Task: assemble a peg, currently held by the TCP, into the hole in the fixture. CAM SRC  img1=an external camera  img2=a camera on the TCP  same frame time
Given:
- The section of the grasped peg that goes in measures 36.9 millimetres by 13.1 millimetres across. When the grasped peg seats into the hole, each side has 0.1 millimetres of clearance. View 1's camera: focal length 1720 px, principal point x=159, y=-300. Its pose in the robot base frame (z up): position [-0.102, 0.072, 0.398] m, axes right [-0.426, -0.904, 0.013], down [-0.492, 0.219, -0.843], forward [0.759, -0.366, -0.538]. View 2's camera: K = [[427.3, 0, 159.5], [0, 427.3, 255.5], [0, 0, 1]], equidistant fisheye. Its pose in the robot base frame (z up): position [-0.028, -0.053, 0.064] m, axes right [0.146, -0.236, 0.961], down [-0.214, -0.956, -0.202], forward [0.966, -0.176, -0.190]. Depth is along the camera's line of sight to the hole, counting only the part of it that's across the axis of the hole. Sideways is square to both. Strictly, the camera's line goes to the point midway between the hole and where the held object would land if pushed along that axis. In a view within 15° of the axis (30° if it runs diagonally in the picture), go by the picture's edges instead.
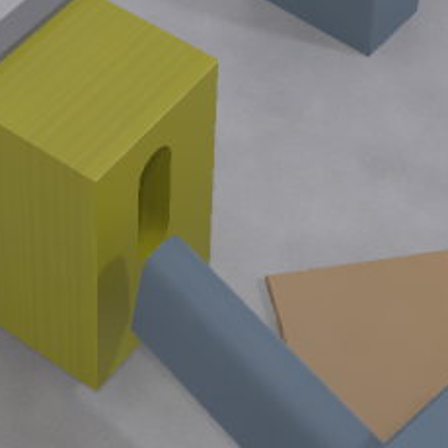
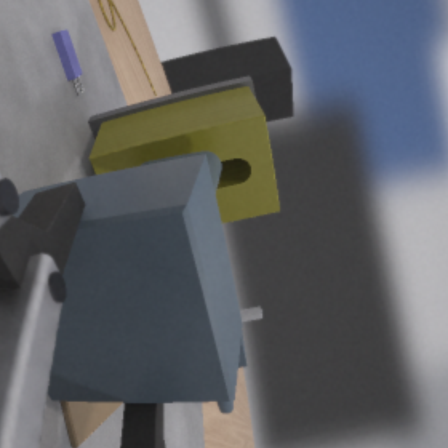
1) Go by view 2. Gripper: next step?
Tilt the peg's back end 10° right and 9° to the far side, pivoting on its tip. Move the peg 13.9 mm right and 9.9 mm to the far side. Then slide it straight in.
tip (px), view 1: x=155, y=284
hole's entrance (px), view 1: x=154, y=203
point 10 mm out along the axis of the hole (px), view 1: x=186, y=222
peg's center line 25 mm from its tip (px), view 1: x=225, y=357
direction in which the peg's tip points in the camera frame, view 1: [-0.67, -0.52, 0.53]
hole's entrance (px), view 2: x=211, y=177
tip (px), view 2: x=178, y=170
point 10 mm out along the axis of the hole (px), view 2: x=213, y=188
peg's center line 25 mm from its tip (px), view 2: x=166, y=194
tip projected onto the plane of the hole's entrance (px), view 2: x=177, y=160
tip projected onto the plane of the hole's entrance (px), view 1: x=125, y=265
